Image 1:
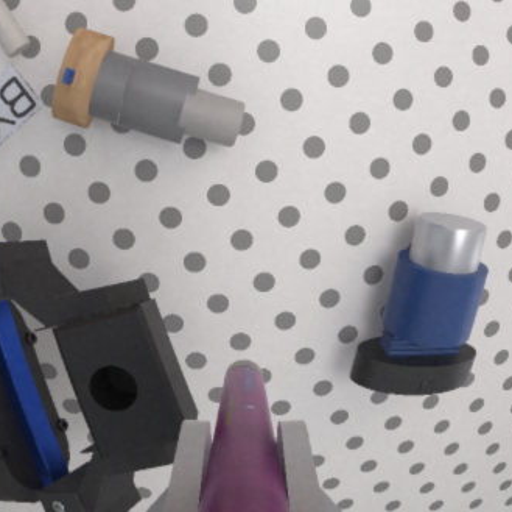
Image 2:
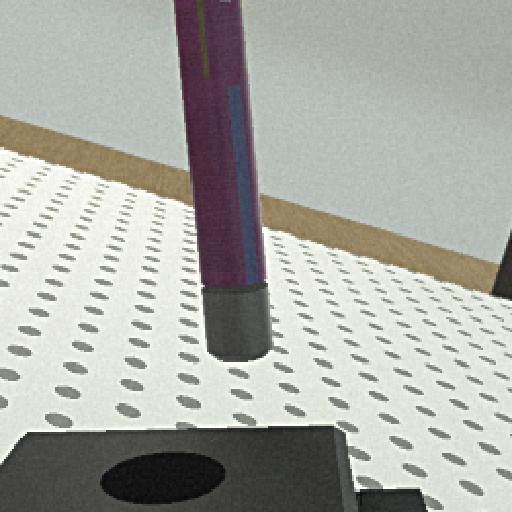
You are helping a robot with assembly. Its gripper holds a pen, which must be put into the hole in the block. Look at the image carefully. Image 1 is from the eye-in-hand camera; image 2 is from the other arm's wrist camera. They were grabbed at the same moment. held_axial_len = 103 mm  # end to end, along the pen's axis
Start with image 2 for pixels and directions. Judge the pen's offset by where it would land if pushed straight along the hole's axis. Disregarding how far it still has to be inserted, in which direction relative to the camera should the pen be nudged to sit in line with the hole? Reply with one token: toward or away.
toward
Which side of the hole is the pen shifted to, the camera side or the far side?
The far side, 32.1 mm.
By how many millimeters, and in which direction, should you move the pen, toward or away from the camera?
32.1 mm toward the camera
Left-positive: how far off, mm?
-10.0 mm
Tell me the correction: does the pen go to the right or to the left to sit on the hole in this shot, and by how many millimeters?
To the left, 10.0 millimeters
